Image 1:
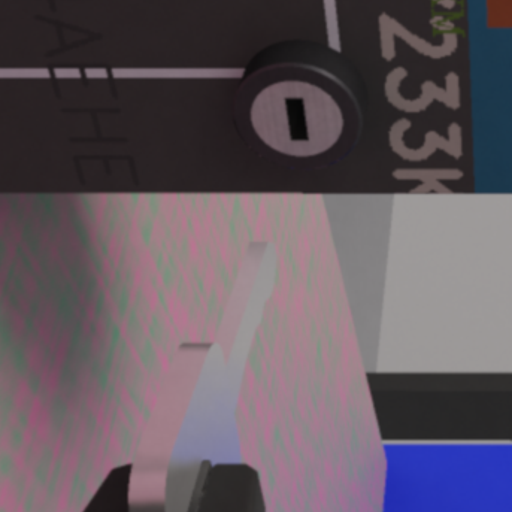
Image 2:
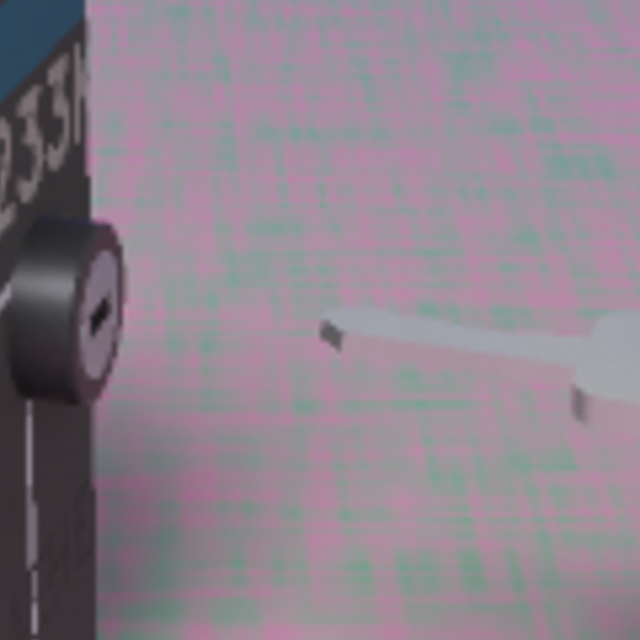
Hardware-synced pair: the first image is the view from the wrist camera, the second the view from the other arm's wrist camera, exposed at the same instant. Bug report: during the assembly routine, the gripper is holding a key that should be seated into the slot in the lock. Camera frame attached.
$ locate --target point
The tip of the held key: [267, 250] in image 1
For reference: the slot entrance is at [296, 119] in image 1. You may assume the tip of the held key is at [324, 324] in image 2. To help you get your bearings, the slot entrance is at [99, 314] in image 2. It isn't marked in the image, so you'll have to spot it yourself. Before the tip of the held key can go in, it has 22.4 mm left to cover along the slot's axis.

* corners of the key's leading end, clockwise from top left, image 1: [257, 243], [275, 243], [276, 256], [259, 256]
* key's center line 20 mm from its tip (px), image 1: [232, 353]
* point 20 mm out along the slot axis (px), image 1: [270, 204]
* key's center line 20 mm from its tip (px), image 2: [511, 351]
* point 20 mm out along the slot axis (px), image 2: [288, 337]
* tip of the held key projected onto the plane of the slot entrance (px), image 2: [116, 299]
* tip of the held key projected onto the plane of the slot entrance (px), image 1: [296, 151]

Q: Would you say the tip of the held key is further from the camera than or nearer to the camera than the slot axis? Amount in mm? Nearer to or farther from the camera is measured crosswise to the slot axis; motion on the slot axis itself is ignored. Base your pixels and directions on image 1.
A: further, 6 mm

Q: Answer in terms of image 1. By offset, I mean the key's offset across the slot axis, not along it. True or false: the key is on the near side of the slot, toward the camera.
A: False

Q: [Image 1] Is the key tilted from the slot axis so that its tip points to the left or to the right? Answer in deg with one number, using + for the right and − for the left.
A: 1

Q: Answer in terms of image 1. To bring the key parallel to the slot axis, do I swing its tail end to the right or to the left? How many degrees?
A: right, 1°

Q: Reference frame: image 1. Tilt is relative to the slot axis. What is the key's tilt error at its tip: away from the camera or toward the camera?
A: The tip is off by 3° away from the camera.

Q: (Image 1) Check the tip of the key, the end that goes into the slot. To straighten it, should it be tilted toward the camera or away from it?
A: Toward the camera

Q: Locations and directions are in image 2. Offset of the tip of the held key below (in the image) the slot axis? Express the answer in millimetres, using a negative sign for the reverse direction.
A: -2

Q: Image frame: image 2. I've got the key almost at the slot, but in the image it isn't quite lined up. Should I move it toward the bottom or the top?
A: bottom
